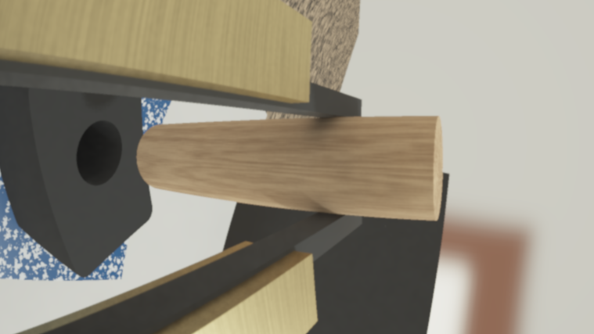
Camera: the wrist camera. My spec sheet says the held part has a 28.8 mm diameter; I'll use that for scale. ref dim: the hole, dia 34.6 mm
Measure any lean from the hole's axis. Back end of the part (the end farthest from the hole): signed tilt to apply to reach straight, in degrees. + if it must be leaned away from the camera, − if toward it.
18°

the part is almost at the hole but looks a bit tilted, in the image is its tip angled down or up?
its tip is angled down.

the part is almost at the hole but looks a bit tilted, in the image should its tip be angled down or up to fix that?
its tip should be angled up.

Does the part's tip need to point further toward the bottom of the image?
No

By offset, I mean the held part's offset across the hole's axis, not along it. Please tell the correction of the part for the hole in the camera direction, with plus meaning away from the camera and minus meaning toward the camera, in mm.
+3.5 mm

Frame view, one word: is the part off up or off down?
up
